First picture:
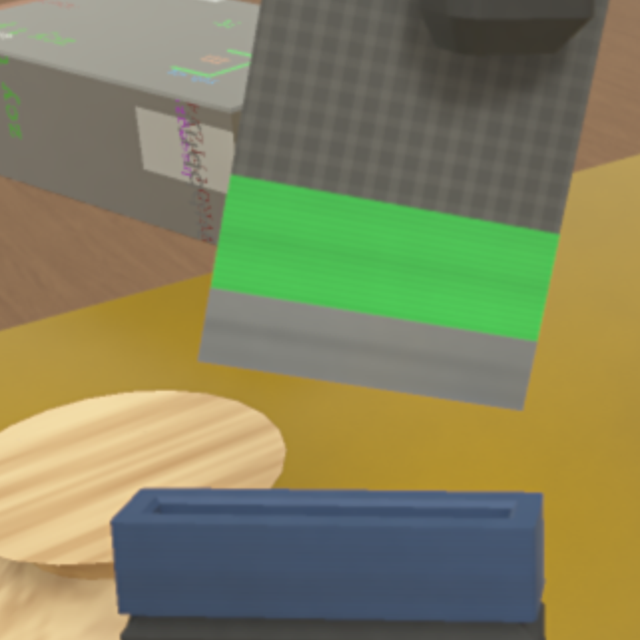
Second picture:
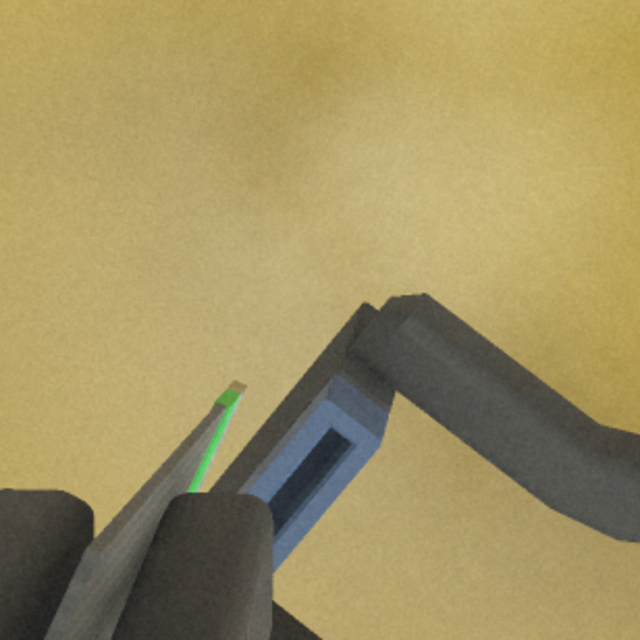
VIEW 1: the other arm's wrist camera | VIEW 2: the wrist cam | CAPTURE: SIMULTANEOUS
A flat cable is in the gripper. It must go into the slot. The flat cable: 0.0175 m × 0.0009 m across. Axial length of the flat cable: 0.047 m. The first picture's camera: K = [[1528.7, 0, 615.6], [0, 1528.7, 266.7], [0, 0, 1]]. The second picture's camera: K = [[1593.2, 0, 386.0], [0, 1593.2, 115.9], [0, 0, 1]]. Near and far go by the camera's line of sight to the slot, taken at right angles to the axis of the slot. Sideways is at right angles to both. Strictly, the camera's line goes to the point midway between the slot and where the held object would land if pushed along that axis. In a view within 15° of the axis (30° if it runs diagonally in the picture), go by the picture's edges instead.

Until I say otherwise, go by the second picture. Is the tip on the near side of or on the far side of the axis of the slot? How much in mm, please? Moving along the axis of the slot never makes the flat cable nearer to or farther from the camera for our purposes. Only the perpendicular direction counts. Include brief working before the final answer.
The second picture: tip at [183, 507], slot at [258, 536]
The first picture: tip at [363, 384], slot at [330, 507]
Let g be the gap along the axis, d the offset away from the second picture's camera, and s the offset to the right in the second picture
s ≈ -5.2 mm
In the second picture it looks 0.1 mm out along the axis: 0.45 g + 0.89 d + 0.05 s = 0.1
In the first picture it looks 6.4 mm out along the axis: 0.93 g + 0.01 d - 0.37 s = 6.4
Solving: g = 4.8 mm, d = -2.0 mm
Answer: Near side, 2.0 mm
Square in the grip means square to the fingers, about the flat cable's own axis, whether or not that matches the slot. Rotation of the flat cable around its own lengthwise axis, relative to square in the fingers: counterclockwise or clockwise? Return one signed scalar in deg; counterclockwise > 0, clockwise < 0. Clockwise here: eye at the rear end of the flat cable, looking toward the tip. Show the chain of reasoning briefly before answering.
Across its tip, its midline runs from [177, 504] to [190, 510]
Square in the fingers, that would run from [176, 507] to [191, 507]
So it's rolled about 24° clockwise
Answer: -24
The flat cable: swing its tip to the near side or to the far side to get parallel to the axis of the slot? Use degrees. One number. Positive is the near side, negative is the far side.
+13
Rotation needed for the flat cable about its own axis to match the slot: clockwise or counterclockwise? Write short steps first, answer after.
Across its tip, its midline runs from [177, 504] to [190, 510]
Matched to the slot, that would run from [178, 502] to [189, 512]
So it's rolled about 14° counterclockwise
Answer: Clockwise
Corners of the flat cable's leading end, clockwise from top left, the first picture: [198, 356], [520, 406], [522, 411], [197, 361]
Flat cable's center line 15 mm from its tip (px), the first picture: [416, 111]
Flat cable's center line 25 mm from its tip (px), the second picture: [108, 612]
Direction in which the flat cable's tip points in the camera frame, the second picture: [0.02, 0.04, 1.00]
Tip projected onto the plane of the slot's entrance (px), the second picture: [200, 477]
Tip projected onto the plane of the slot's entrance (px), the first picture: [367, 468]
